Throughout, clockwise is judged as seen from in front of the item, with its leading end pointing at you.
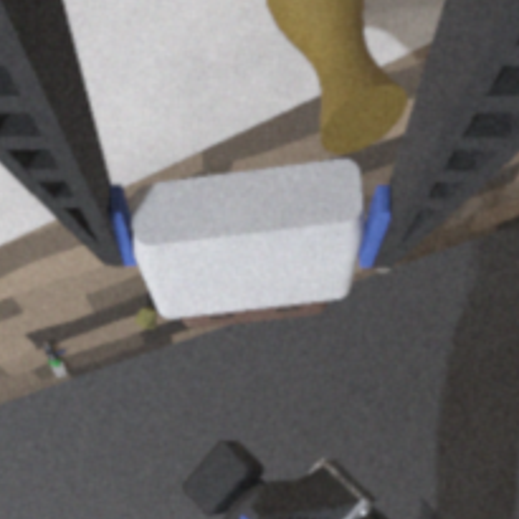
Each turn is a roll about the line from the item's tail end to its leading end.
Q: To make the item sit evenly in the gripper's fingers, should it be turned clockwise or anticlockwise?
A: anticlockwise
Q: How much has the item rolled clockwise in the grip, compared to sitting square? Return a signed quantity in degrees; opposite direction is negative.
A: 6
